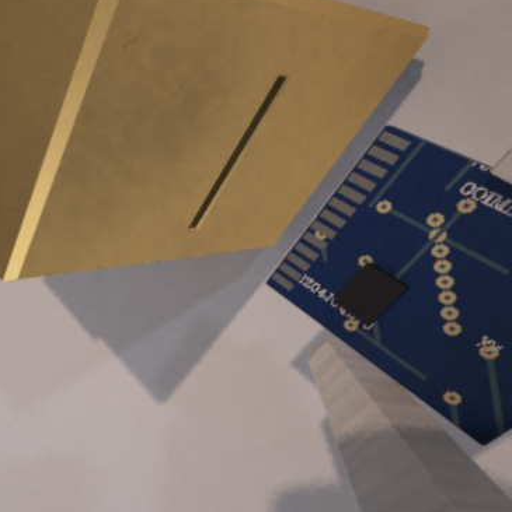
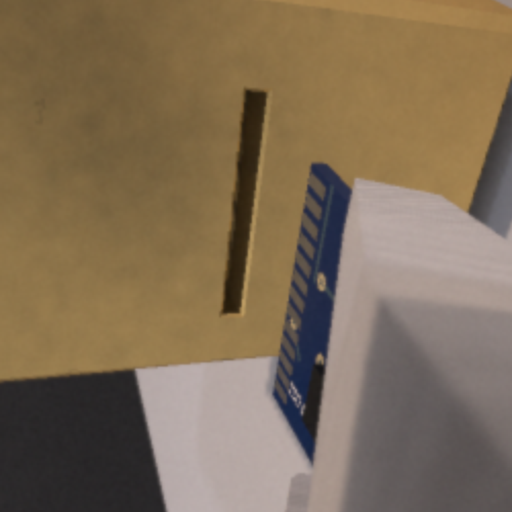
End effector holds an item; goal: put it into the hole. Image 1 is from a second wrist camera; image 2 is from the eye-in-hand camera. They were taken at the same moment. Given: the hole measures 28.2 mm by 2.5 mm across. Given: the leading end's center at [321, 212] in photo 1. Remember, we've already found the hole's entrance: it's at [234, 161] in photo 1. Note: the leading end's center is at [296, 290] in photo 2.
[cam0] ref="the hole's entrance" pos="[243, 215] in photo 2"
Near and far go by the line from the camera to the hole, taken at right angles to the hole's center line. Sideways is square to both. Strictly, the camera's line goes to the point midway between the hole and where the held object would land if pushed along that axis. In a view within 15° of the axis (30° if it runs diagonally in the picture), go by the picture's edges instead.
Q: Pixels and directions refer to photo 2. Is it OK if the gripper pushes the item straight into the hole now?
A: Yes. It's lined up and straight, so push it straight in.
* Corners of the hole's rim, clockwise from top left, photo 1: [279, 76], [289, 77], [197, 228], [188, 229]
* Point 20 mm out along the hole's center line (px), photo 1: [336, 222]
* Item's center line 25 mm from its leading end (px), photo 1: [503, 319]
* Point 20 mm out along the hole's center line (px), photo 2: [306, 304]
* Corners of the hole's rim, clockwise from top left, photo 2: [246, 91], [268, 93], [241, 314], [223, 315]
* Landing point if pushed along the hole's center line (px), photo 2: [243, 214]
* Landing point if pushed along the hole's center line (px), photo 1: [233, 160]
